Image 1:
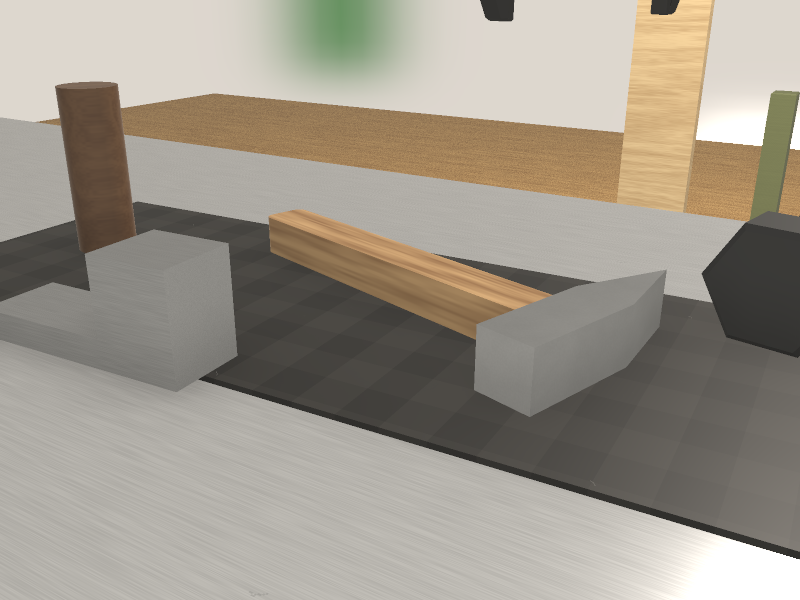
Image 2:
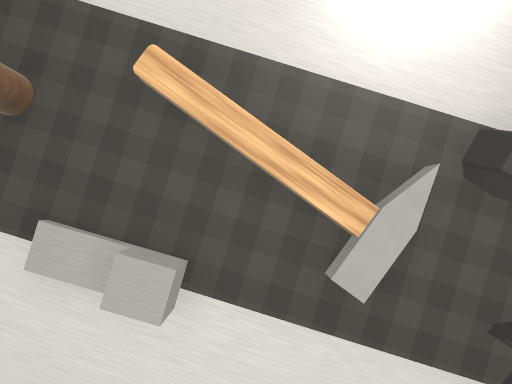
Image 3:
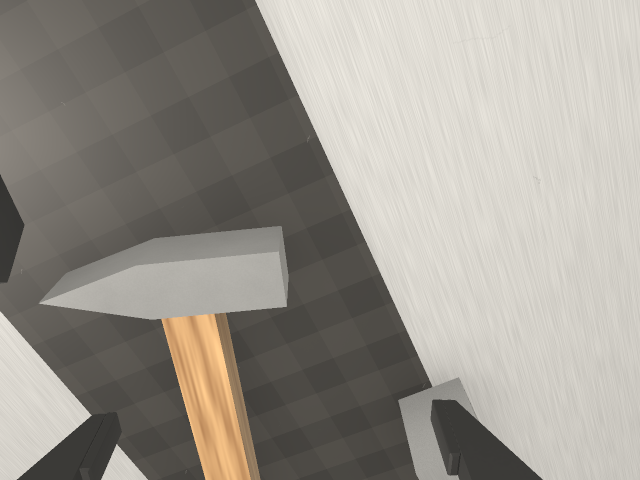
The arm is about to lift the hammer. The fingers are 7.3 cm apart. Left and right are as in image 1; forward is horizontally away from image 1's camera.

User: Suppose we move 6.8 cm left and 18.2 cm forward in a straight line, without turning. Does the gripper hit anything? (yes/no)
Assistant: no
